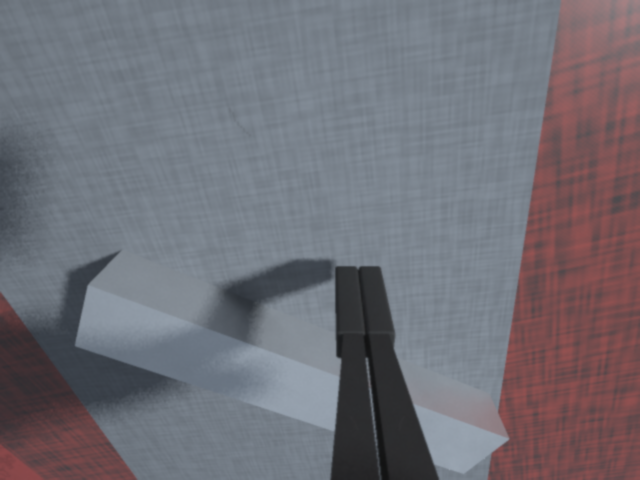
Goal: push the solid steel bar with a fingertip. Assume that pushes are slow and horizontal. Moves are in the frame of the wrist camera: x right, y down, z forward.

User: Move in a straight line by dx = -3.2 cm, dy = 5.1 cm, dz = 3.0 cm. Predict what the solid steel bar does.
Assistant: It slides, and turns counterclockwise by about 20° (seen from above).

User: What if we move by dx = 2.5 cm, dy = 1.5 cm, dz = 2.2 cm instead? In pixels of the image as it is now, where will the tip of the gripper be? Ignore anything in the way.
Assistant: (410, 306)

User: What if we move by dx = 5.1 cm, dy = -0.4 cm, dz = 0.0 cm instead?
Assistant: (493, 267)
